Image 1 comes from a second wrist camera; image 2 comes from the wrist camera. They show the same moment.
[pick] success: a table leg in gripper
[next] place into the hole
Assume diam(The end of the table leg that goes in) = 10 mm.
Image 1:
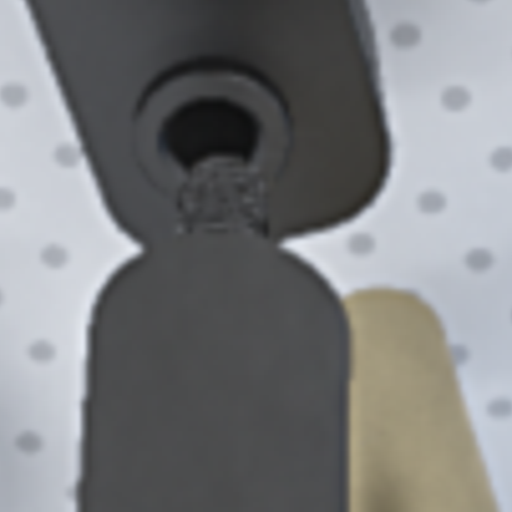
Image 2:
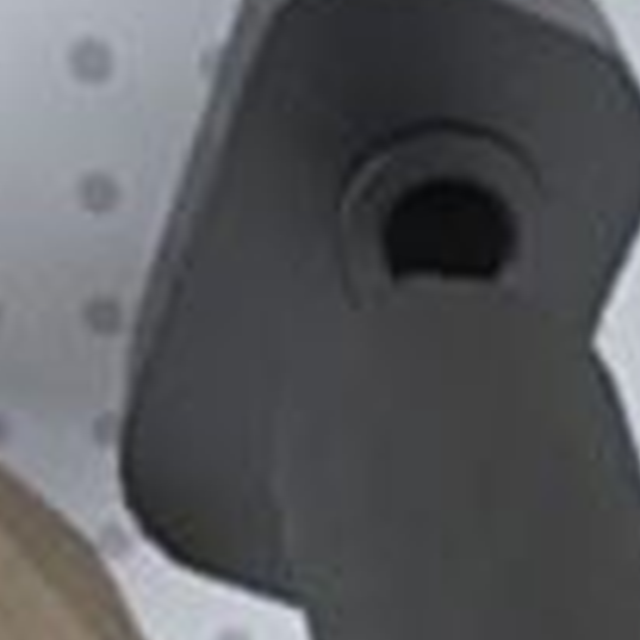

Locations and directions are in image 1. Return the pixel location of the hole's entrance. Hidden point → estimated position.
(212, 142)

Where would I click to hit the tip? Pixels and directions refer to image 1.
(224, 193)

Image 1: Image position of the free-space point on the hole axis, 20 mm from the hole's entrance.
(211, 245)

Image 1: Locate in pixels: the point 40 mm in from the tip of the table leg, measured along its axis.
(214, 459)

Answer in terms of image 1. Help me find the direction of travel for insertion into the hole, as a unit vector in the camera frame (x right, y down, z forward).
[0.01, -0.40, 0.92]

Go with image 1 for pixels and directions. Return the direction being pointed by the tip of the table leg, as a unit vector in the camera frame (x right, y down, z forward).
[0.03, -0.42, 0.91]

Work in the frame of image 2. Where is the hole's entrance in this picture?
(446, 247)

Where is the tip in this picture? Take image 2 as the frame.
(420, 334)

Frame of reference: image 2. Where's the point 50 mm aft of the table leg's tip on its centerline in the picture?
(497, 632)

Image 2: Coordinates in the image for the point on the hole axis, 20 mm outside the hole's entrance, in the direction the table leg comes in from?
(465, 336)

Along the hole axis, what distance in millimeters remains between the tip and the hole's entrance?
15.1 mm

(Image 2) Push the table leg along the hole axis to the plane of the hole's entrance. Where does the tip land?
(408, 268)

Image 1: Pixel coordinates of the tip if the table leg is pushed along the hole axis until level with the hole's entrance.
(224, 118)

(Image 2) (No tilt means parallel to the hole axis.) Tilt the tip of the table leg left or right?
Right

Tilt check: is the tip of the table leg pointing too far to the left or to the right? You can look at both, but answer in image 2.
left

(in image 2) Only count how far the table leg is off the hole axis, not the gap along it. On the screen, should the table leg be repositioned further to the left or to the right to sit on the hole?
It should be repositioned further to the right.

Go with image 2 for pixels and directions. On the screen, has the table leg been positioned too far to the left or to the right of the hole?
It has been positioned too far to the left.

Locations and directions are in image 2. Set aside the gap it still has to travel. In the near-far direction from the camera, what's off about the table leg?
It's too far from the camera.

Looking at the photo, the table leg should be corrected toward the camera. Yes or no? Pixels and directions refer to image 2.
Yes

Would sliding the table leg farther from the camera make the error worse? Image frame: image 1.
No

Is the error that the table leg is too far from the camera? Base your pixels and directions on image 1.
No
